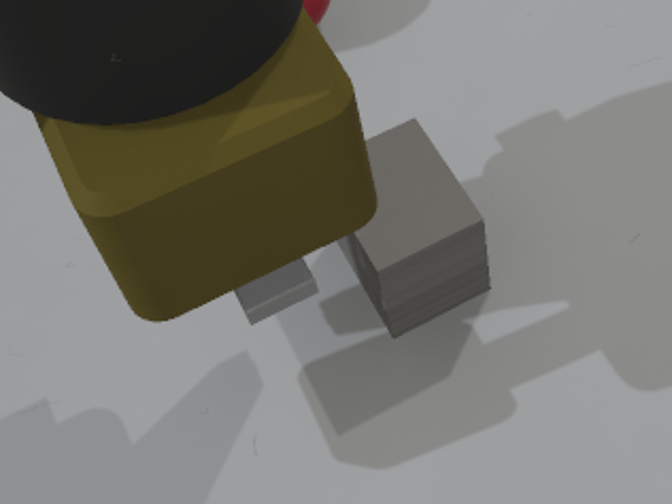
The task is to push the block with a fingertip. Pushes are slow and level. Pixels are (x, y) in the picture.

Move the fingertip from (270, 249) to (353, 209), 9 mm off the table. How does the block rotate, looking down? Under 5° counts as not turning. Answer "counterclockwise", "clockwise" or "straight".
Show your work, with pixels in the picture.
In the picture, it goes mostly right.
The center of mass is at (404, 228). Projected to the push's height, it's at (407, 246).
The push's line passes above the center of mass.
Pushing right, above the center of mass, turns it clockwise.
Answer: clockwise
